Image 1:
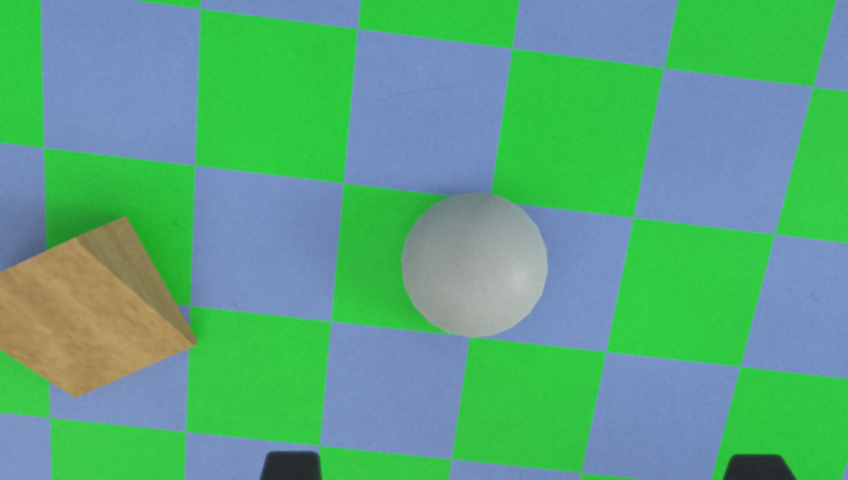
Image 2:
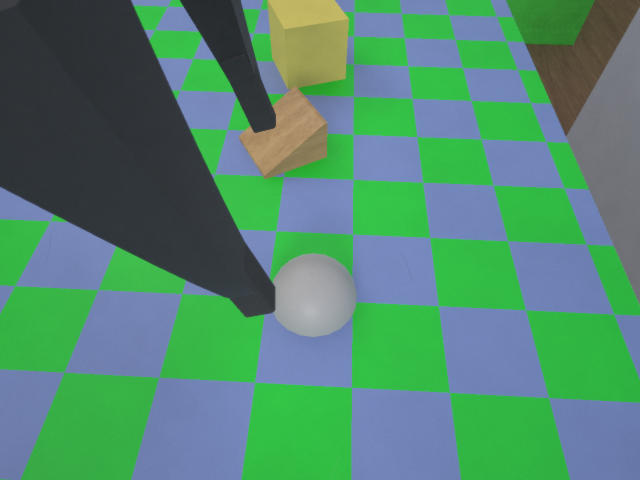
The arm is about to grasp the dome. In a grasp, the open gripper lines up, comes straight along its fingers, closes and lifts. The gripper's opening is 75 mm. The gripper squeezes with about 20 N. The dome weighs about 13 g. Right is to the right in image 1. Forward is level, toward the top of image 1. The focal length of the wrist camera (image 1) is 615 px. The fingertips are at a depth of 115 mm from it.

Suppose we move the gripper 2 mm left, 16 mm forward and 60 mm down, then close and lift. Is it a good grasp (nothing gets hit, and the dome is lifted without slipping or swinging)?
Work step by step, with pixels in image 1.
Open fingertips: (345, 285) and (617, 288)
Their height above the table: 17 mm
Way in: clear.
The fingers overlap it by 5 mm from their tips.
They meet a corner or a slope.
That's too steep for friction to hold.
Answer: No

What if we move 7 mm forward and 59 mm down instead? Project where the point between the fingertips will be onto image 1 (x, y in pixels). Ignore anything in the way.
(489, 320)

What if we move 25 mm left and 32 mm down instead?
(394, 389)

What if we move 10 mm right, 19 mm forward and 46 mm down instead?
(536, 293)
